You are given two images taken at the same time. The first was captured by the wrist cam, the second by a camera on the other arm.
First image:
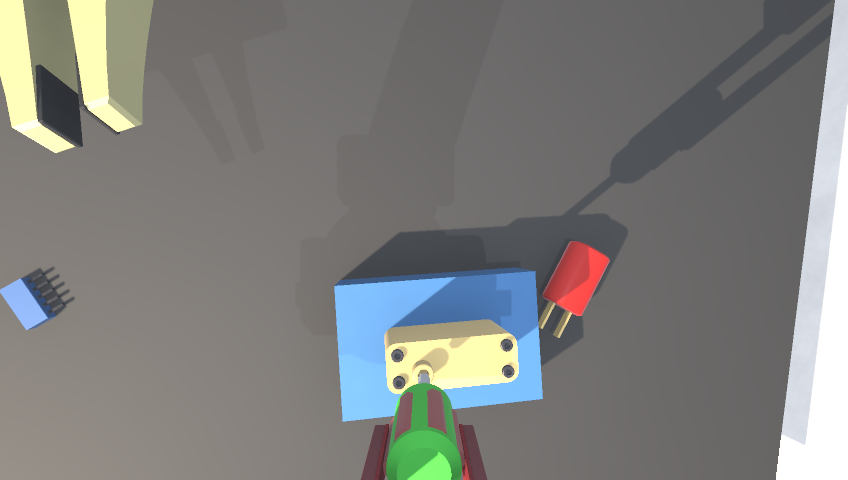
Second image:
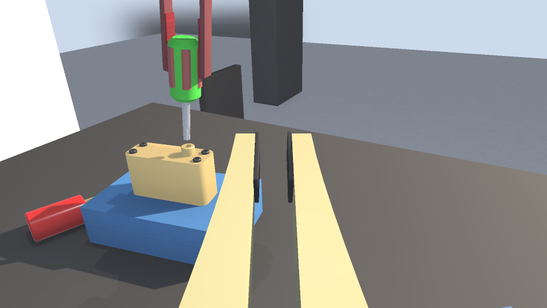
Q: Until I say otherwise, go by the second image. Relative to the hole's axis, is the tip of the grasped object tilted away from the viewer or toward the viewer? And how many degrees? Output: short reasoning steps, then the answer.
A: If it were straight, the grasped object would be seen about 67° from end-on
It's seen about 64° from end-on
Its tail end leans 67 - 64 = 3° toward the viewer, so its tip points away from the viewer
Answer: Away, 3°
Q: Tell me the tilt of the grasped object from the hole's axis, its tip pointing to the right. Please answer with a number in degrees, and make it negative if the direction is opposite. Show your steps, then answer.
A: Tip at [186, 139]
50 mm back along its center line: [185, 69]
If it were straight, that would be at [177, 68]
The difference has a component of 7.5 px to the right
At about 1.58 px/mm, that's 7.5 / 1.58 = 4.7 mm
Its tail end leans asin(4.7 / 50) = 5° that way, so its tip points to the left
Answer: -5
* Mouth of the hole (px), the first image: [423, 374]
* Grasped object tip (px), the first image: [424, 378]
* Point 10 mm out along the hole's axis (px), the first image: [426, 383]
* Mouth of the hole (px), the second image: [187, 145]
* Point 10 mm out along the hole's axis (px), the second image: [185, 133]
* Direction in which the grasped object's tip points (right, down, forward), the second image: [-0.09, 0.88, 0.47]
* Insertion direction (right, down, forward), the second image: [0.02, 0.90, 0.44]
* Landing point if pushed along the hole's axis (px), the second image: [187, 146]
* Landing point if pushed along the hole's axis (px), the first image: [422, 373]
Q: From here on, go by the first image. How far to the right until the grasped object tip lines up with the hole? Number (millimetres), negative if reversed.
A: 0.3
